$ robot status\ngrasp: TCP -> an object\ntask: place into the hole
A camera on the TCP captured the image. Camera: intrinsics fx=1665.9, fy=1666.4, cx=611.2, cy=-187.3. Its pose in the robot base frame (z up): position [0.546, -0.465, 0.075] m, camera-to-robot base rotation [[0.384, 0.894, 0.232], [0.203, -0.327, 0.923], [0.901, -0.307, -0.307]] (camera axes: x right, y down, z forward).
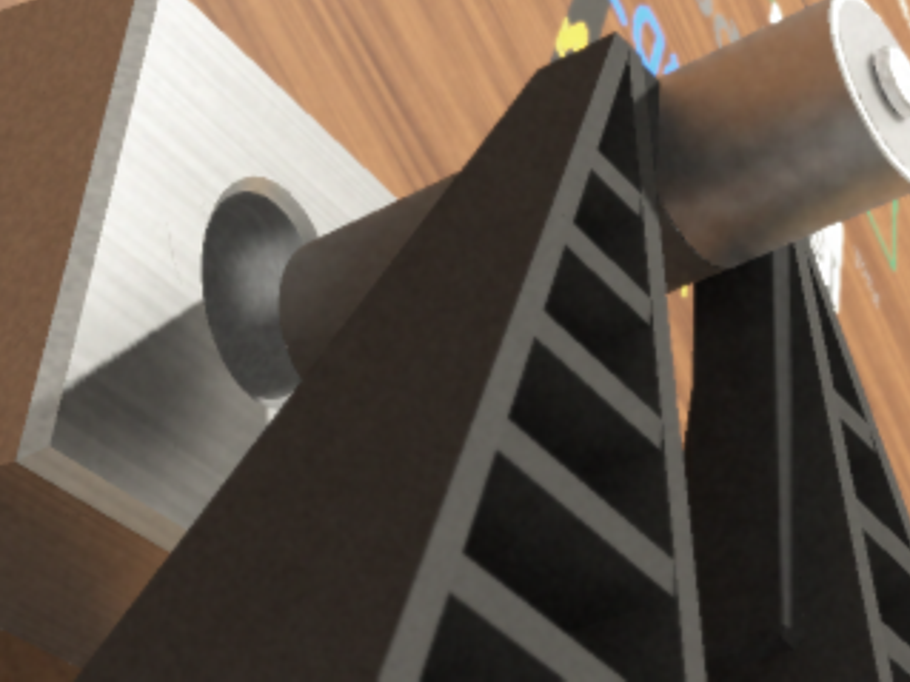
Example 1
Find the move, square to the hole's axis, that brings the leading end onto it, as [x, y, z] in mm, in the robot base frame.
[-1.6, 5.9, 0.0]

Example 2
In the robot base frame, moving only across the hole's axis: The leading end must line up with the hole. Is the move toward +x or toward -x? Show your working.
Move toward the bottom of the picture ≈ -4.3 mm, along [0.88, -0.48, 0.00]
Move further from the camera ≈ 4.4 mm, along [0.48, 0.88, 0.00]
x: -4.3 × 0.88 + 4.4 × 0.48 = -1.7 mm
Answer: -x

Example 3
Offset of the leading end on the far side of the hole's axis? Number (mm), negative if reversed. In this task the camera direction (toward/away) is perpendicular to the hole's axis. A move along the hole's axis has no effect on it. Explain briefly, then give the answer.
Leading end at (338, 328), hole at (271, 290)
Gap along the axis ≈ 8.2 mm
Pushed straight in, it lands at (251, 350)
Its miss has a component of 30.8 px nearer to the camera
Scale that way ≈ 6.95 px/mm
Offset = 30.8 / 6.95 = 4.4 mm
Answer: -4.4

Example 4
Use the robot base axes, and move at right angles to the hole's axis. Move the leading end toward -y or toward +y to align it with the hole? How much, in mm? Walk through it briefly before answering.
Move toward the bottom of the picture ≈ -4.3 mm, along [0.88, -0.48, 0.00]
Move further from the camera ≈ 4.4 mm, along [0.48, 0.88, 0.00]
y: -4.3 × -0.48 + 4.4 × 0.88 = 5.9 mm
Answer: +y, 5.9 mm

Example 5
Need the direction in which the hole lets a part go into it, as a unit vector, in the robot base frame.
[0.00, 0.00, -1.00]

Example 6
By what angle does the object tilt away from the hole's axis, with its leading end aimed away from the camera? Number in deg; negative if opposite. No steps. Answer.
7

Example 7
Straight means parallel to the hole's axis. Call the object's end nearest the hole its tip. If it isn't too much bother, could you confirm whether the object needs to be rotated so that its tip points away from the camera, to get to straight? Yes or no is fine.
No

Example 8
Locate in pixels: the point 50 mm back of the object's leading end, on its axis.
(889, 85)

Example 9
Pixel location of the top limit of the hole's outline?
(252, 188)

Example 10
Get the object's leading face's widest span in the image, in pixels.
184 px

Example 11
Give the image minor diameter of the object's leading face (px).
113 px

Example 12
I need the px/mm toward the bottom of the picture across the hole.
12.2
